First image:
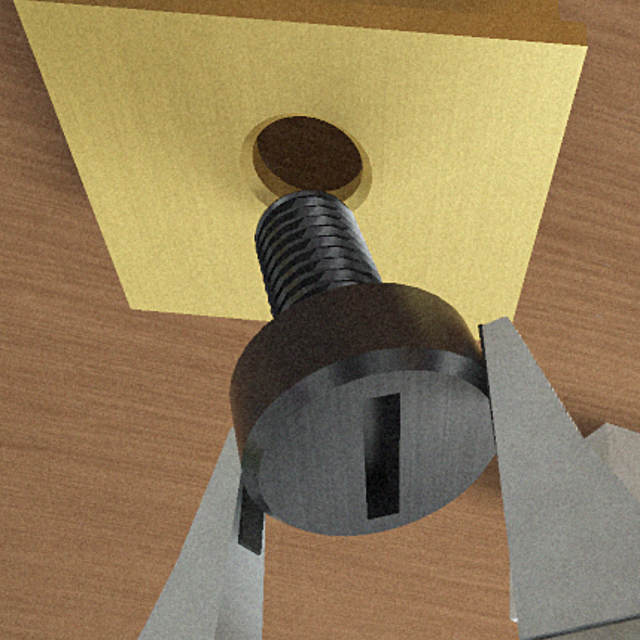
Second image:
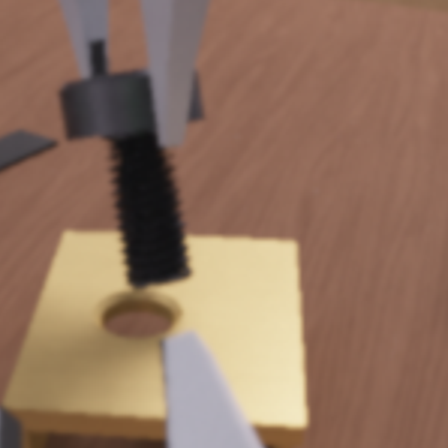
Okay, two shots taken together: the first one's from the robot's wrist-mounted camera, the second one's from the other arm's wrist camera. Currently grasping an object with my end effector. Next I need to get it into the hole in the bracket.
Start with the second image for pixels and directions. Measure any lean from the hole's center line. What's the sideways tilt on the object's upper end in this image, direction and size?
Left, 8°
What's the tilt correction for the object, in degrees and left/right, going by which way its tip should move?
8° left
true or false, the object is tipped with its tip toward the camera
true
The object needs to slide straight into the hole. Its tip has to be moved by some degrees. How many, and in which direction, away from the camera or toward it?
21 degrees, away from the camera.
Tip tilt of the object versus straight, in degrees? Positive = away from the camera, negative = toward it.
-21°
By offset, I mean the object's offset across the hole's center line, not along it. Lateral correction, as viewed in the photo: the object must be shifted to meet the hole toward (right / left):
Left
